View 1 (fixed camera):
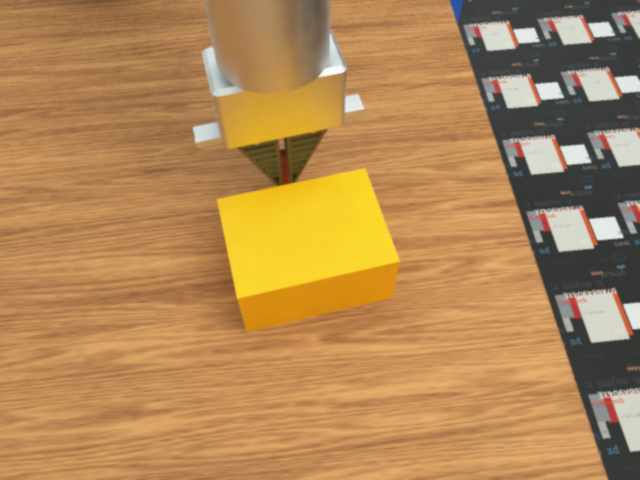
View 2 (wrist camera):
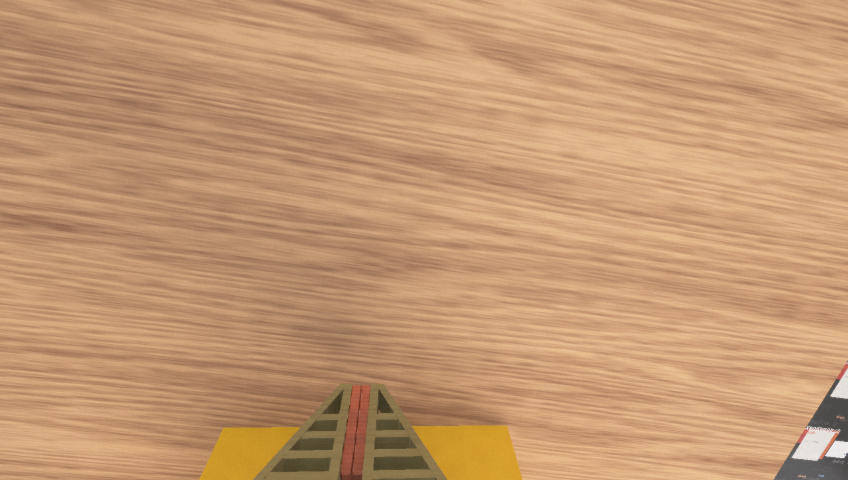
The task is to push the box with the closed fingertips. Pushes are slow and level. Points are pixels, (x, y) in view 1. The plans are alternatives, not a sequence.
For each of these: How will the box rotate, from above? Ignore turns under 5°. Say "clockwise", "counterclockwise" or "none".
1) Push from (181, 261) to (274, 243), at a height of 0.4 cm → clockwise
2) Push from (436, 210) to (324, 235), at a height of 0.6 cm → counterclockwise
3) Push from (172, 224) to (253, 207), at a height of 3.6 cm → clockwise
